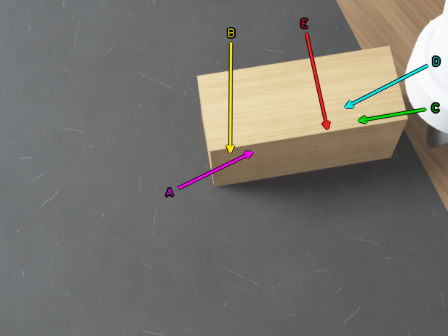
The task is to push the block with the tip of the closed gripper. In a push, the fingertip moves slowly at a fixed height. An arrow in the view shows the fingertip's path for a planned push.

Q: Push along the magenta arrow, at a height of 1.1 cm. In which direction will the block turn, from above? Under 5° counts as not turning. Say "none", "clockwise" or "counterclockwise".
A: none
